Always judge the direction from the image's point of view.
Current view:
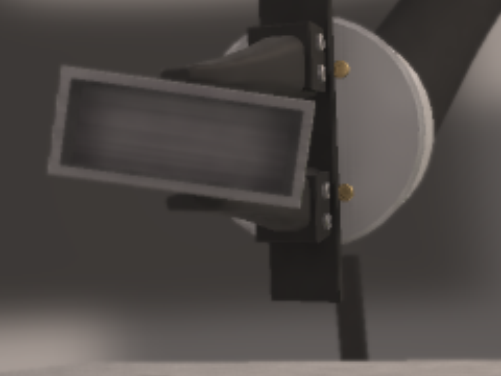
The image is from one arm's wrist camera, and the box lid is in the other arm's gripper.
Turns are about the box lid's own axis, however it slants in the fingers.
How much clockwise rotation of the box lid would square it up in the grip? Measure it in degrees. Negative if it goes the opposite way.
-10
